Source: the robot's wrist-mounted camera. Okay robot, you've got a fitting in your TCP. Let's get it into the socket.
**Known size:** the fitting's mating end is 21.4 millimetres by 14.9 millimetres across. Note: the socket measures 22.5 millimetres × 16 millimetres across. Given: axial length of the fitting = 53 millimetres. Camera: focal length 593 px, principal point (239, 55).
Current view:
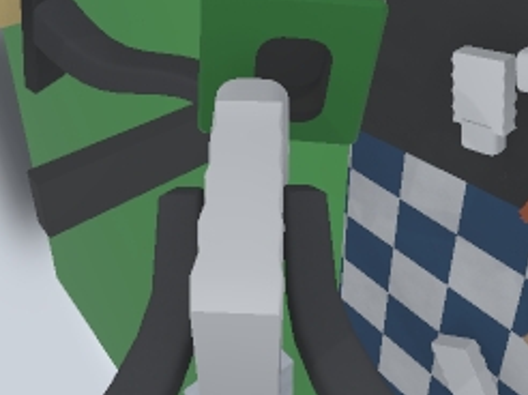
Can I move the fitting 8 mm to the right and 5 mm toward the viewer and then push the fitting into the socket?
No. Twist the fitting 5° clockwise, as seen from its back end. Then make that move, and guide it straight in.
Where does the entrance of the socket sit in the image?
(290, 81)
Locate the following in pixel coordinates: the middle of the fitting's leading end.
(252, 116)
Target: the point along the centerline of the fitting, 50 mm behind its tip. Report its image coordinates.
(238, 346)
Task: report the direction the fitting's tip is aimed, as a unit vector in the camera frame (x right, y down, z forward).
[0.06, -0.57, 0.82]
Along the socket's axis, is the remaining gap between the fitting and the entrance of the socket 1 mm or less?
No
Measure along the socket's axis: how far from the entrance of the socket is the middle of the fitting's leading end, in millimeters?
6 mm
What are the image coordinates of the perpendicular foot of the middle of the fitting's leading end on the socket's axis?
(291, 98)
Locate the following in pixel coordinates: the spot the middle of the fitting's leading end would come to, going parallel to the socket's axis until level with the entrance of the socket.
(253, 100)
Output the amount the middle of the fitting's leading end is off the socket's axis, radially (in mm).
10 mm
